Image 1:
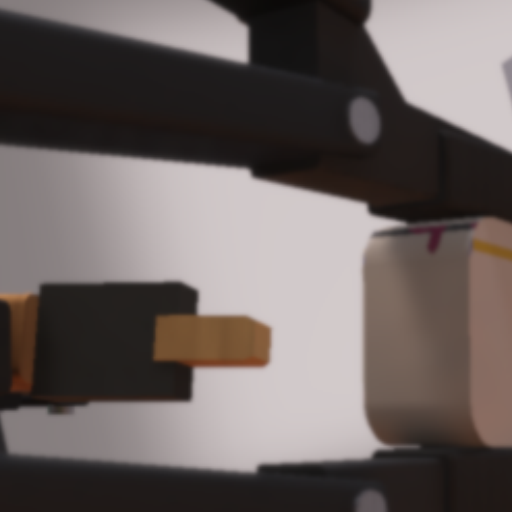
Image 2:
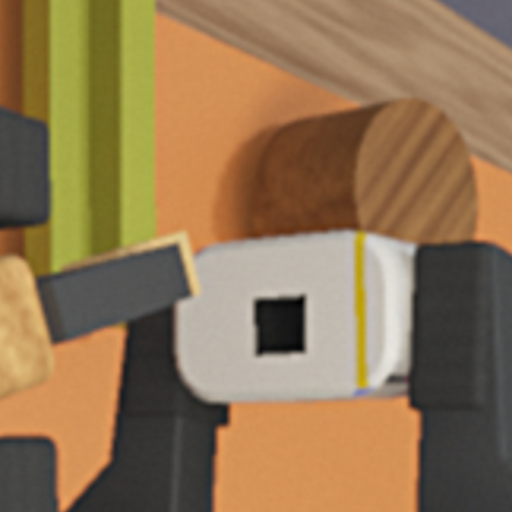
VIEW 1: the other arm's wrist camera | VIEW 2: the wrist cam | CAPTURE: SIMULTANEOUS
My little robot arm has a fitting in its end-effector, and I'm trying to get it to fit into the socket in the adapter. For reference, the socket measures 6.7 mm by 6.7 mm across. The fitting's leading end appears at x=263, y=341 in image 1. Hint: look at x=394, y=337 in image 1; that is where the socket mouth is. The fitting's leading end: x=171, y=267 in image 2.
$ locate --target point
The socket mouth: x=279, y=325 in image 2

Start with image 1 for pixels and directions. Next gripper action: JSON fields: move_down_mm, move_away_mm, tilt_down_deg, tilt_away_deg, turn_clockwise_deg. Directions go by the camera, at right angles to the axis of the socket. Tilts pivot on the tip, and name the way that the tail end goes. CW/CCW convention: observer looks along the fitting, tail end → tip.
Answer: {"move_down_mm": 0.2, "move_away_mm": -4.7, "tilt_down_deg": 2, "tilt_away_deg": 13, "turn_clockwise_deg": 7}
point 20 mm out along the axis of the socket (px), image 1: x=271, y=342
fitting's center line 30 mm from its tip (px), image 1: x=72, y=343
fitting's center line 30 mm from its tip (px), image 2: x=7, y=321
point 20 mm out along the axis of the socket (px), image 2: x=192, y=316
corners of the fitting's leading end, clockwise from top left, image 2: x=143, y=247, x=187, y=236, x=199, y=287, x=156, y=297
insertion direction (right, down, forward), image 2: [0.52, -0.03, 0.85]
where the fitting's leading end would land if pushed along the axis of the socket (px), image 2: x=283, y=284
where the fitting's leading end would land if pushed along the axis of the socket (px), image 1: x=413, y=335

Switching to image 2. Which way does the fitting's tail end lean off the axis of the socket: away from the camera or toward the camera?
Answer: toward

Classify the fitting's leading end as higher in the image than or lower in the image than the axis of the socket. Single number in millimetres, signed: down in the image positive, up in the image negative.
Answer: -4.7
